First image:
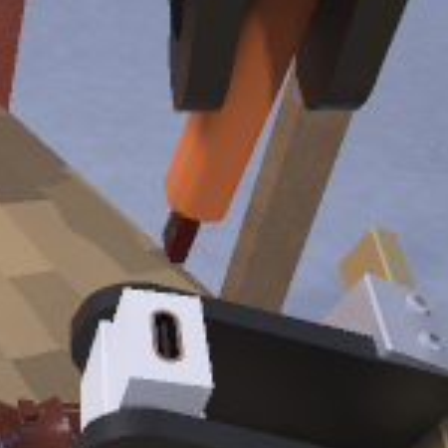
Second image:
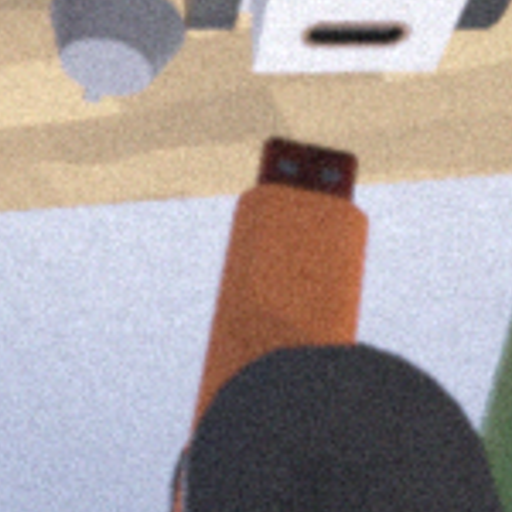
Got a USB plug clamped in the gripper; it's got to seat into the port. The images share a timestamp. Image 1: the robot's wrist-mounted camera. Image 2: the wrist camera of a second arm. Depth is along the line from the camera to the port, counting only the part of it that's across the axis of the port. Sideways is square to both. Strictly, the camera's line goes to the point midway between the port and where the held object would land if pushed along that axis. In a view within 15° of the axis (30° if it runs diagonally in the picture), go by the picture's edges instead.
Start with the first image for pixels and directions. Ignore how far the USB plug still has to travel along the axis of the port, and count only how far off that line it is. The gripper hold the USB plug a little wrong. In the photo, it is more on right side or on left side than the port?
Left side
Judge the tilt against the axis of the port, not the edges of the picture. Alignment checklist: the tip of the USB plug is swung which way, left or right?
left
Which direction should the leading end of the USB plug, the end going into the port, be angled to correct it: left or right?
right
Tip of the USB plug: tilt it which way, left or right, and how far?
2° to the right
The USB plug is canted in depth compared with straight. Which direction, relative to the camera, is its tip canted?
Toward the camera
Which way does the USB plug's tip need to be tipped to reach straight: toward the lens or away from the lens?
Away from the lens, by 14°.
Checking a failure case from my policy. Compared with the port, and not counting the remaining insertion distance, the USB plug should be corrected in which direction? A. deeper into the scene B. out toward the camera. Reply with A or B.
B
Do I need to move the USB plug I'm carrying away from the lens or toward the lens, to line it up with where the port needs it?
I need to move it toward the lens.
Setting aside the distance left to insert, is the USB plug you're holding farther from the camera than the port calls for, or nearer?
Farther
